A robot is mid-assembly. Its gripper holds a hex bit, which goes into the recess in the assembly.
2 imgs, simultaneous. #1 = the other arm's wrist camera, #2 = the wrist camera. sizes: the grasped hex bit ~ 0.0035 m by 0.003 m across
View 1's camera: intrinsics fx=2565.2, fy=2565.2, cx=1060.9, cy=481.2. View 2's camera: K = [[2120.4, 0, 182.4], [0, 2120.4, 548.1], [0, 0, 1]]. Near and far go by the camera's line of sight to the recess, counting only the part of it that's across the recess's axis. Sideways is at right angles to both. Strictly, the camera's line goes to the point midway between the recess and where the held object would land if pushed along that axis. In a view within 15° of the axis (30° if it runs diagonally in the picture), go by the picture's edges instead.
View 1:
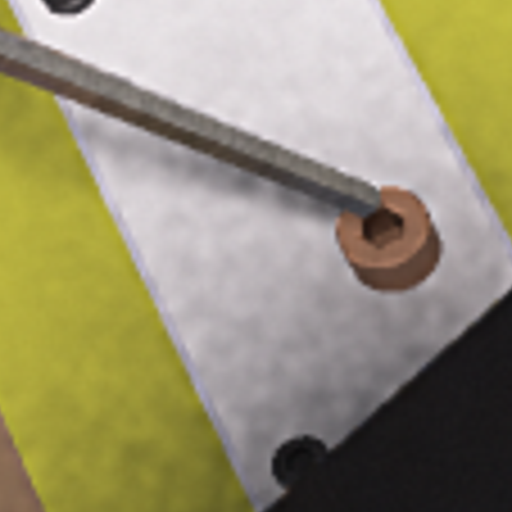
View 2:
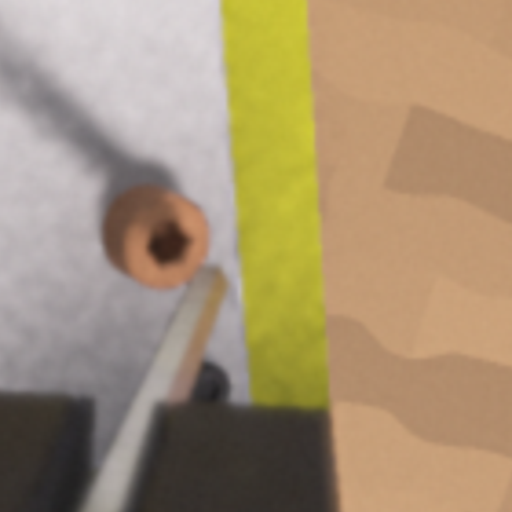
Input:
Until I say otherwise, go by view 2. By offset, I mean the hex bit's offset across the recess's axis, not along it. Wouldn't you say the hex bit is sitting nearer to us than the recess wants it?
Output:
No
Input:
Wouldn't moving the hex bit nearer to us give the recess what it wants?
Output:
Yes
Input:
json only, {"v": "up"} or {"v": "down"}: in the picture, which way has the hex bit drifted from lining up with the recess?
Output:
{"v": "down"}
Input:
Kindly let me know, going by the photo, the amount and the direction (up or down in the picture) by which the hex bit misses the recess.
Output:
Down, 1 mm
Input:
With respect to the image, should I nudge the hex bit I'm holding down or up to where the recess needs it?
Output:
up
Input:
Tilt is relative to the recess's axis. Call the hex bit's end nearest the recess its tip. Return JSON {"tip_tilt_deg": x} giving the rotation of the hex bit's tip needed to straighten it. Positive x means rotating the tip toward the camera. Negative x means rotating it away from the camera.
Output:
{"tip_tilt_deg": 30.9}
